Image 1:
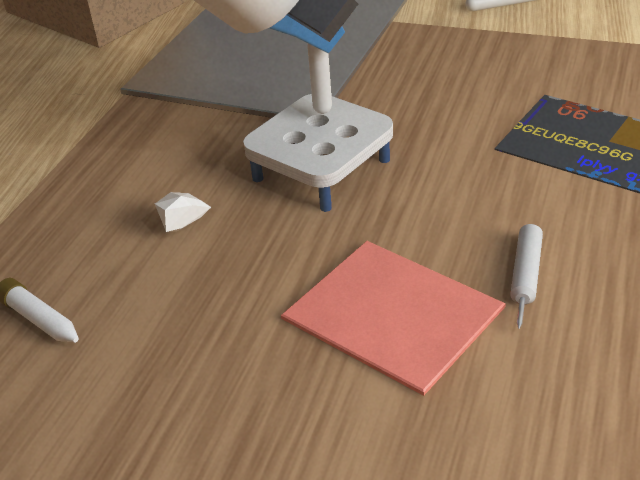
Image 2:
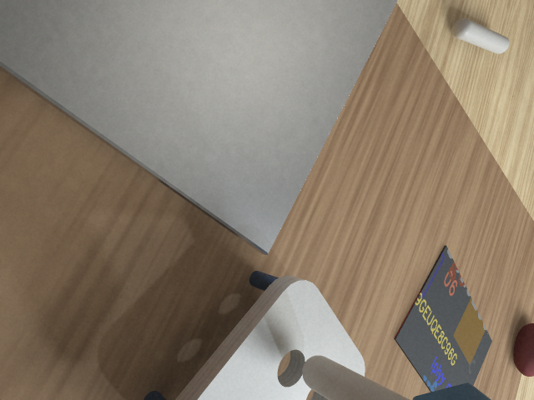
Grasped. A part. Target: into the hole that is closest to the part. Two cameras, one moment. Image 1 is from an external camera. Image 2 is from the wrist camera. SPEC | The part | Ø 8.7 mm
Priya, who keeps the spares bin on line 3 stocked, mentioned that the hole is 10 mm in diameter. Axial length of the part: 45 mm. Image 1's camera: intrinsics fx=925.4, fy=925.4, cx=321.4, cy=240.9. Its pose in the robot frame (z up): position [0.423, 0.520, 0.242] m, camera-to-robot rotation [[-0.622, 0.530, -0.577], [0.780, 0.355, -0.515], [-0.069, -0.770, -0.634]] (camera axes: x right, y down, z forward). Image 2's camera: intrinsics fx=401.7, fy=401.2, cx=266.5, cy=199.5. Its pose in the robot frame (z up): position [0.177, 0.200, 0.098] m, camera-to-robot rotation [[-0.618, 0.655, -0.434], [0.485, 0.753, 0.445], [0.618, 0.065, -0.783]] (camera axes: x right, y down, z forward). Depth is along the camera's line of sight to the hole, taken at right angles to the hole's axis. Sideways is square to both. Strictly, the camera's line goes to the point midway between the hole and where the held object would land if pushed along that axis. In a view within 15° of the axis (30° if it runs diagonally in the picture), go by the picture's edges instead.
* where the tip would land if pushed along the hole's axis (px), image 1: (323, 118)
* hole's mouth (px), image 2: (291, 368)
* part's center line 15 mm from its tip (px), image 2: (351, 391)
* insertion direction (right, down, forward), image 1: [0.07, 0.77, 0.63]
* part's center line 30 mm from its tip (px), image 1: (318, 52)
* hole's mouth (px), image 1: (317, 120)
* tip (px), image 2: (307, 366)
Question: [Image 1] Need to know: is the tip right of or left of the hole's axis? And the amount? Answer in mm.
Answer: right, 2.6 mm
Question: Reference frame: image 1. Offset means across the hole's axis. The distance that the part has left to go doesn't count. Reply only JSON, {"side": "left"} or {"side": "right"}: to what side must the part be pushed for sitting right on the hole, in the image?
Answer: {"side": "left"}
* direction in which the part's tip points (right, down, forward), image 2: [-0.62, -0.06, 0.78]
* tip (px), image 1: (322, 112)
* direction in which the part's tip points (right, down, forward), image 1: [0.07, 0.77, 0.63]
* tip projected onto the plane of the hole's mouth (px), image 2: (299, 362)
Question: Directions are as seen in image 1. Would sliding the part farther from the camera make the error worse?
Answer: Yes
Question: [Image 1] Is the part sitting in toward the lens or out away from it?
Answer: out
